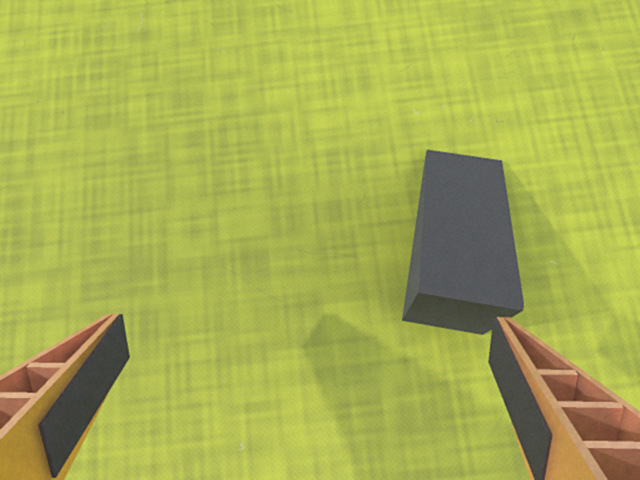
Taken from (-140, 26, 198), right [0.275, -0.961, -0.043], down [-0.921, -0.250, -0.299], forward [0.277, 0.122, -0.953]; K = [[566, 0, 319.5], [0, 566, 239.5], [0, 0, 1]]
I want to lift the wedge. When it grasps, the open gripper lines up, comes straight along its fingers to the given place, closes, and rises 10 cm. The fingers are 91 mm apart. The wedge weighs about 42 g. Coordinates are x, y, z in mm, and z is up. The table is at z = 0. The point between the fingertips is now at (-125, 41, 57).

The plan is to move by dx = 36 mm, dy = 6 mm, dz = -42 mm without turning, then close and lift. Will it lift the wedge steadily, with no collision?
No.

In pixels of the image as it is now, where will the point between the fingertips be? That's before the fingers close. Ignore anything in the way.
(327, 246)

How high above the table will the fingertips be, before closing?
15 mm

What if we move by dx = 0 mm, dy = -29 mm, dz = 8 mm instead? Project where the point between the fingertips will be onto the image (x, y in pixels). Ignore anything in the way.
(424, 367)

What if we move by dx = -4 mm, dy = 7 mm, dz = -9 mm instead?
(278, 347)

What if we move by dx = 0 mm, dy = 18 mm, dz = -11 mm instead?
(244, 325)

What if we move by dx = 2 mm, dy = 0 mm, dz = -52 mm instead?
(318, 352)

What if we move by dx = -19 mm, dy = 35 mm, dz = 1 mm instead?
(145, 373)

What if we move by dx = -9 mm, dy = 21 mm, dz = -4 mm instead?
(217, 352)

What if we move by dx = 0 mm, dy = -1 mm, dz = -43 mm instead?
(316, 356)

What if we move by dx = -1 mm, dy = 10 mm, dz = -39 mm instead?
(283, 349)
